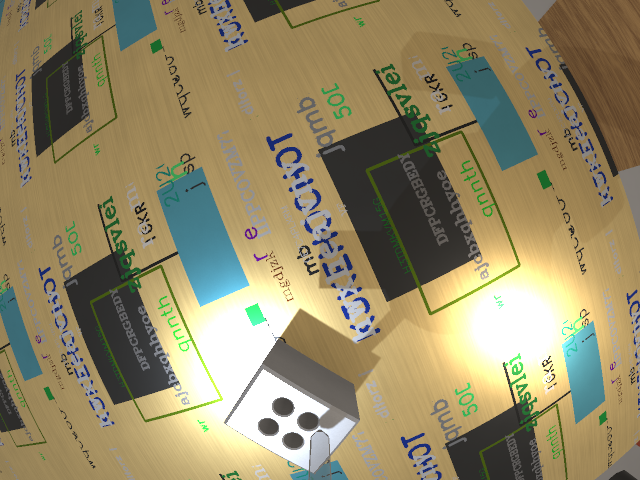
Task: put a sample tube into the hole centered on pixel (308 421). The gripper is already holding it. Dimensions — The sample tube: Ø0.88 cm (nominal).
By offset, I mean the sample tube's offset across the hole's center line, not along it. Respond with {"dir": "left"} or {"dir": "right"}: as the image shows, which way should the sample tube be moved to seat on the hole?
{"dir": "left"}
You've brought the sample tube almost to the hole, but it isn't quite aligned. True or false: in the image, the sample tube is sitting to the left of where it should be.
False
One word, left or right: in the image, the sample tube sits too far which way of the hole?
right
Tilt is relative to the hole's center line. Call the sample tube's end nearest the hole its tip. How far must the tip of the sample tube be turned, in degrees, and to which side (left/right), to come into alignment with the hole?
2 degrees, right
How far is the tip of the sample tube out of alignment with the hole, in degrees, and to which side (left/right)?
2 degrees, left
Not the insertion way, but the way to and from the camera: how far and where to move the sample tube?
3.0 mm closer to the camera
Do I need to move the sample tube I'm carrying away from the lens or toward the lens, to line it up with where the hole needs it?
I need to move it toward the lens.
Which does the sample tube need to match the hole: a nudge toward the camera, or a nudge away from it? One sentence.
It needs a nudge toward the camera.
